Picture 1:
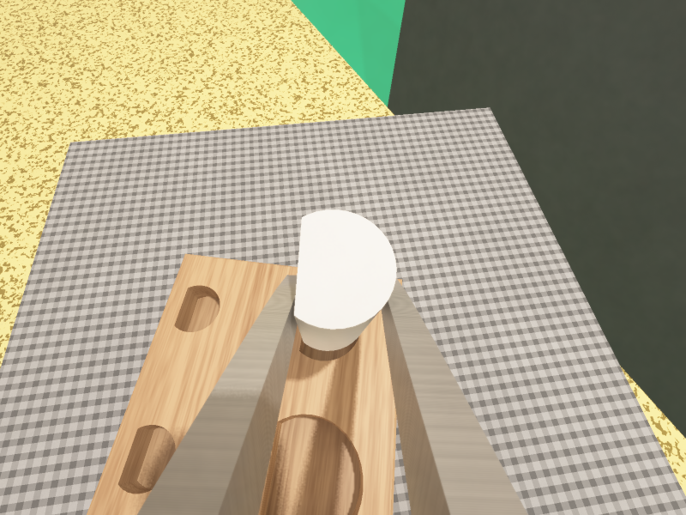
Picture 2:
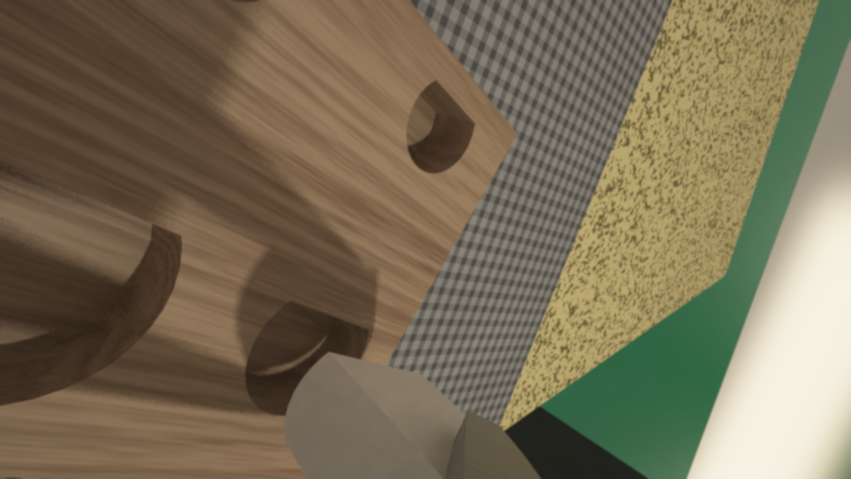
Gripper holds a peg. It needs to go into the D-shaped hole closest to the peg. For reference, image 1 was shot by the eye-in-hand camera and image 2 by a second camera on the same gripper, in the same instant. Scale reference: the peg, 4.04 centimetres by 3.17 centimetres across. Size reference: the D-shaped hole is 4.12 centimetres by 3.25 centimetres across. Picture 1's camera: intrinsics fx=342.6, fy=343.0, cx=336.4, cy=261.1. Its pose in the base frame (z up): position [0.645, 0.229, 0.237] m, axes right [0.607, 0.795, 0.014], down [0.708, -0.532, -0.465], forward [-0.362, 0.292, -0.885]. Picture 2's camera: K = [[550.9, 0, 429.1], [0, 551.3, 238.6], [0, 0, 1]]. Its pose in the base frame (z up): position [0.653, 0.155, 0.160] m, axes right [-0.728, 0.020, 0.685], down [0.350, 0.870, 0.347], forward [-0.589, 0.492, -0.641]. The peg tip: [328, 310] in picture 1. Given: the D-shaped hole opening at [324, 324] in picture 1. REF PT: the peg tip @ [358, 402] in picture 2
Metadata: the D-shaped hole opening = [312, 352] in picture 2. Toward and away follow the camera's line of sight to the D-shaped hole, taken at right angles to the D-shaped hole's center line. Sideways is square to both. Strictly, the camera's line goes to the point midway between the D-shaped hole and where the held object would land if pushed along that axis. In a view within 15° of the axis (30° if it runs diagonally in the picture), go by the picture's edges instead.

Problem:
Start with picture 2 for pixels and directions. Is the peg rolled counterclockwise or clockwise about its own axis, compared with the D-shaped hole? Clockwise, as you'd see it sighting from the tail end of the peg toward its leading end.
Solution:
counterclockwise
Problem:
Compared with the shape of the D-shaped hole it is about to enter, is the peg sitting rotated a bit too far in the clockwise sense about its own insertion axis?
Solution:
No
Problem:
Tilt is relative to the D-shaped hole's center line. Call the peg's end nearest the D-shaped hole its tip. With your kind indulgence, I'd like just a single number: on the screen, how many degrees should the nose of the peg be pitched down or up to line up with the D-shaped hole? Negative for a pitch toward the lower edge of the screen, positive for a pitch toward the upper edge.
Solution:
-5.2°
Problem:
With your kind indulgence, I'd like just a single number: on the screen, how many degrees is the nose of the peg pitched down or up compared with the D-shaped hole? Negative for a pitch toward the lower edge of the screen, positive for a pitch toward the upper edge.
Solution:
+5.2°
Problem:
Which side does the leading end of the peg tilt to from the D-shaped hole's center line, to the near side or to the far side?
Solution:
far side
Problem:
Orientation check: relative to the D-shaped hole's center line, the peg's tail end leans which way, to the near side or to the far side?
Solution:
near side
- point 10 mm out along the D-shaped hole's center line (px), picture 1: [324, 318]
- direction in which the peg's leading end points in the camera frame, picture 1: [-0.05, 0.34, 0.94]
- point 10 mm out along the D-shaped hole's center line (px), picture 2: [331, 369]
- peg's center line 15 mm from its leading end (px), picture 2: [388, 436]
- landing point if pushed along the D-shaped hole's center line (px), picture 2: [309, 358]
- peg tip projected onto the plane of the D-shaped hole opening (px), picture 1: [328, 324]
